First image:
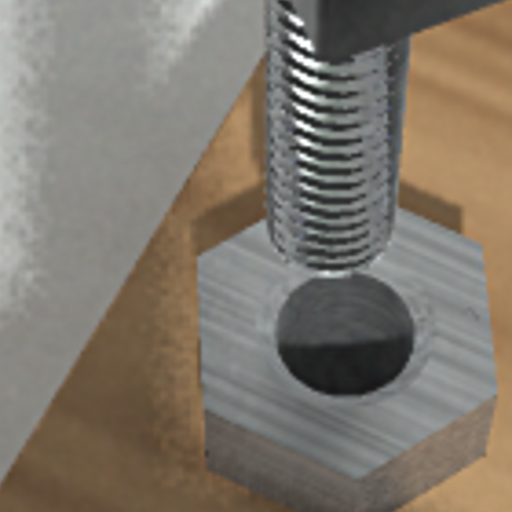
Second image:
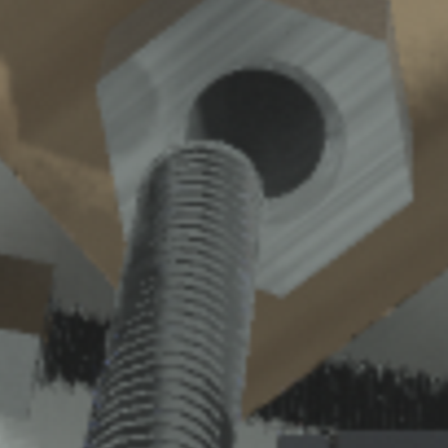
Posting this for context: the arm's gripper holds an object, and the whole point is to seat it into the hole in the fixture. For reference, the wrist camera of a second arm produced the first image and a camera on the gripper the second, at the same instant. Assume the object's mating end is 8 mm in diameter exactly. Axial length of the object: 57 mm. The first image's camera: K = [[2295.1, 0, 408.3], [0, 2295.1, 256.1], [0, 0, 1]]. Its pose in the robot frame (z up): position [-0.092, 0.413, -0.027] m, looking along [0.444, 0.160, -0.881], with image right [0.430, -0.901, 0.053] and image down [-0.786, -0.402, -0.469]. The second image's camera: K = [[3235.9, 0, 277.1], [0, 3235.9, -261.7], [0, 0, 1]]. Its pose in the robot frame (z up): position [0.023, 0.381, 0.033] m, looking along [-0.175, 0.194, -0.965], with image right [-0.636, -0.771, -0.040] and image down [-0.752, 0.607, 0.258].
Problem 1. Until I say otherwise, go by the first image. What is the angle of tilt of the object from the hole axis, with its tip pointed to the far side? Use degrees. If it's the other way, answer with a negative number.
0

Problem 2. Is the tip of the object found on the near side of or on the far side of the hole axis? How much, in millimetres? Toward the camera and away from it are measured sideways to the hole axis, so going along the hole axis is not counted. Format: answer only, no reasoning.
Far side, 2 mm

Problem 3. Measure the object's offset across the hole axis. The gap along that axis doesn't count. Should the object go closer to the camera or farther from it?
Closer

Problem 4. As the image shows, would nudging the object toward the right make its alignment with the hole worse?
No

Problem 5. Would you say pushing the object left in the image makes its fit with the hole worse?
Yes

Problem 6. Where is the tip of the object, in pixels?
(330, 225)

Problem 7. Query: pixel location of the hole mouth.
(345, 324)

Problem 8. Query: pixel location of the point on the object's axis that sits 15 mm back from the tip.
(335, 95)

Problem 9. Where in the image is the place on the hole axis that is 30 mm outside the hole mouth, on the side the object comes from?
(361, 74)

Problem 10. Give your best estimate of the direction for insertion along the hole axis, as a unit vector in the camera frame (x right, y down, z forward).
[-0.05, 0.47, 0.88]

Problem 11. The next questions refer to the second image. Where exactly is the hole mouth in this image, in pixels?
(254, 142)

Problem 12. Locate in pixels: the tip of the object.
(203, 196)

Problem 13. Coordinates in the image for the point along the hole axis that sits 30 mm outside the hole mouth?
(229, 348)

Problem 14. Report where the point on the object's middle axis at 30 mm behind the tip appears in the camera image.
(164, 422)

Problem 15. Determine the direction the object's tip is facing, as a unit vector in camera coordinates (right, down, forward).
[0.05, -0.26, 0.97]

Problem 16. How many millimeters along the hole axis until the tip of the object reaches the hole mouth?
9 mm

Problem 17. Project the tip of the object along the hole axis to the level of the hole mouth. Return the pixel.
(211, 142)

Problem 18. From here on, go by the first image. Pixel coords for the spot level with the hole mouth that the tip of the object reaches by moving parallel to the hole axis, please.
(327, 290)
